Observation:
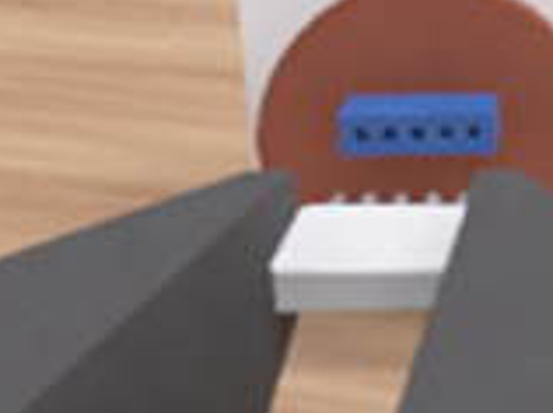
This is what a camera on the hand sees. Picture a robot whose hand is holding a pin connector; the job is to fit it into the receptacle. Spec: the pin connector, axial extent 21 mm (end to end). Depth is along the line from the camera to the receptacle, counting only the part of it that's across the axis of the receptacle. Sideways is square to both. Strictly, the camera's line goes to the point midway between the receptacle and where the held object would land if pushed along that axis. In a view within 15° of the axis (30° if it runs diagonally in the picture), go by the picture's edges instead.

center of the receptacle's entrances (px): [416, 134]
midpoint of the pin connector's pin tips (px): [401, 199]
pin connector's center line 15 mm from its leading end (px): [380, 261]
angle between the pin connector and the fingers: 2 deg
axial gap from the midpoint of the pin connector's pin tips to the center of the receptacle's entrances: 15 mm
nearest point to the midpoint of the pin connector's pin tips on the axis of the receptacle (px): [400, 180]
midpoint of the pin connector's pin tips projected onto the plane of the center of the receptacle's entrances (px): [418, 152]
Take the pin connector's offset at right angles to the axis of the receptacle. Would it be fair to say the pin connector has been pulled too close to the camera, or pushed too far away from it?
pushed
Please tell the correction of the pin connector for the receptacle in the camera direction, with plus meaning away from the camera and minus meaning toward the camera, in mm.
-2 mm
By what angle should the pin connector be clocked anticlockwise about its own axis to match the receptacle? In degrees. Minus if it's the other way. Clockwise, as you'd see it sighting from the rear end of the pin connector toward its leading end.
+1
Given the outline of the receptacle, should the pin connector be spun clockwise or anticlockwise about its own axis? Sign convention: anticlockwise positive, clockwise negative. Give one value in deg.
+1
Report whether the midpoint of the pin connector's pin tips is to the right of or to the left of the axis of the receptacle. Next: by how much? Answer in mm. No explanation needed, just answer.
1 mm right
